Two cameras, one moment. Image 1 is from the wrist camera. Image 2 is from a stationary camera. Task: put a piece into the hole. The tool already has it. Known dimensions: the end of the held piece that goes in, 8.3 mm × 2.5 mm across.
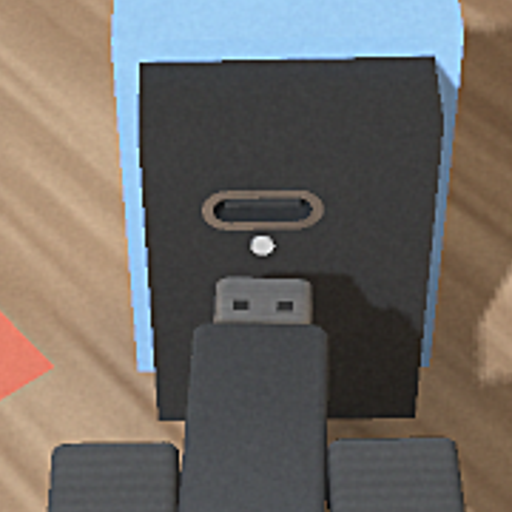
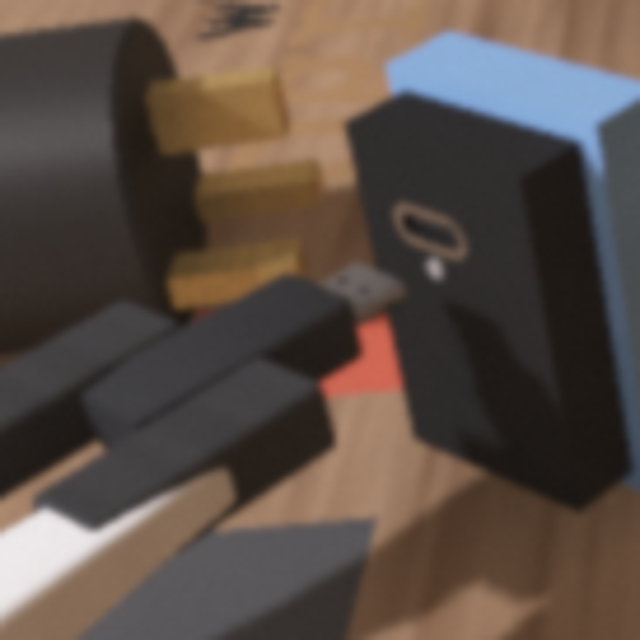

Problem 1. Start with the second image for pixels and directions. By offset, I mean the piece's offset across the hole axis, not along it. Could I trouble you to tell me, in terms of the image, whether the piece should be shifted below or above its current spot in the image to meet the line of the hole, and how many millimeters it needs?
Above, 1.8 mm

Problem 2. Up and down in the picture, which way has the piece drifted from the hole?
Down

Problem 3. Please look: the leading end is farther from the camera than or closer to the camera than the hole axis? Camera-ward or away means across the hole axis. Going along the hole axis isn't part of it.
Farther

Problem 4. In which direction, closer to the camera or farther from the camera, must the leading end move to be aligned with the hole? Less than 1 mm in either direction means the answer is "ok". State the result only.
Closer

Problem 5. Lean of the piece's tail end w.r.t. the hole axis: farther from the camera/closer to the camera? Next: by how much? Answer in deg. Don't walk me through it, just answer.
3.4 degrees farther

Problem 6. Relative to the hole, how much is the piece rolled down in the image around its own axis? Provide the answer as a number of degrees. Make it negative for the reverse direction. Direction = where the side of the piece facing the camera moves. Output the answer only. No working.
-0.6
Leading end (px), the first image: (264, 286)
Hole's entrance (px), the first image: (262, 209)
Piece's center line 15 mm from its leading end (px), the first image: (257, 426)
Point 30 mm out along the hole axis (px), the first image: (272, 490)
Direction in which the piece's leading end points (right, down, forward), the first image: [0.08, -0.71, 0.70]
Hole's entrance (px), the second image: (430, 231)
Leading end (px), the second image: (382, 281)
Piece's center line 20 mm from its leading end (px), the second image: (217, 375)
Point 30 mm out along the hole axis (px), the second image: (194, 372)
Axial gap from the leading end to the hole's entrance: 7.1 mm
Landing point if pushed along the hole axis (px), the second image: (433, 249)
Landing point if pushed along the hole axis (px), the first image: (262, 227)
